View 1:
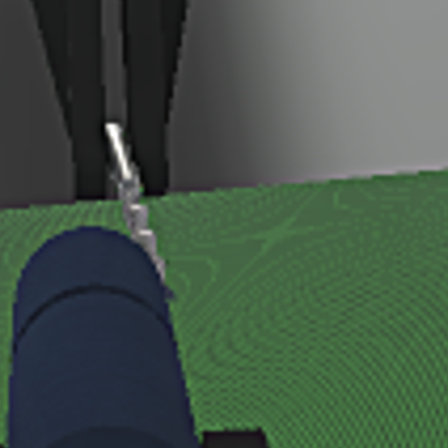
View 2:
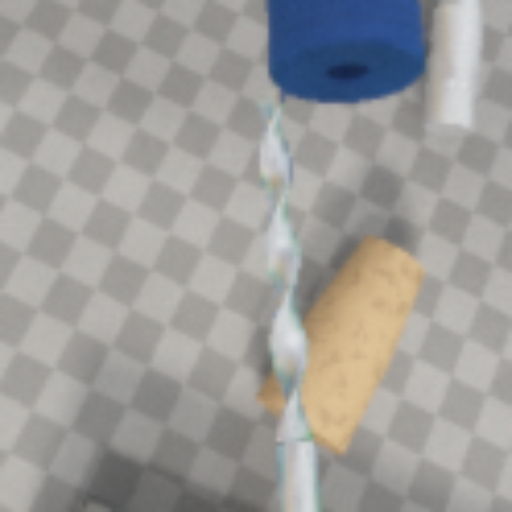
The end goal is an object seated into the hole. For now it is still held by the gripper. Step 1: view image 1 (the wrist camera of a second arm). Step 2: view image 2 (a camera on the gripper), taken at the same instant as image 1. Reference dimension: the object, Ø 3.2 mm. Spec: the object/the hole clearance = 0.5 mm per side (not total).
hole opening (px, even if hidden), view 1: (89, 303)
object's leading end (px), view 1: (162, 291)
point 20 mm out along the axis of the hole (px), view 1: (84, 230)
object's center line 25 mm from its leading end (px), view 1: (134, 206)
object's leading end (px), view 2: (271, 95)
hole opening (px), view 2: (347, 74)
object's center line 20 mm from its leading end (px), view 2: (287, 313)
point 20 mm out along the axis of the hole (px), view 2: (361, 287)
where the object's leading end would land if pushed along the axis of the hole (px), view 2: (271, 77)
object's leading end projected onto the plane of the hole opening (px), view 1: (163, 299)
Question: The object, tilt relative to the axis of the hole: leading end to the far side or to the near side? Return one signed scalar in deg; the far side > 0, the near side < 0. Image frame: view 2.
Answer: 0
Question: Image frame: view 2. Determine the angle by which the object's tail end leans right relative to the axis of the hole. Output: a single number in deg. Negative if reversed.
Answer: 2
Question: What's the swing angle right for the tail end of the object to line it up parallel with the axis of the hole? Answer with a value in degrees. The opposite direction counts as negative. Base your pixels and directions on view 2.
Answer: -2
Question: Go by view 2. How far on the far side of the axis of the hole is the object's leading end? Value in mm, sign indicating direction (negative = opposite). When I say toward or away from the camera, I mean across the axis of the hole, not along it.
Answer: -0.3
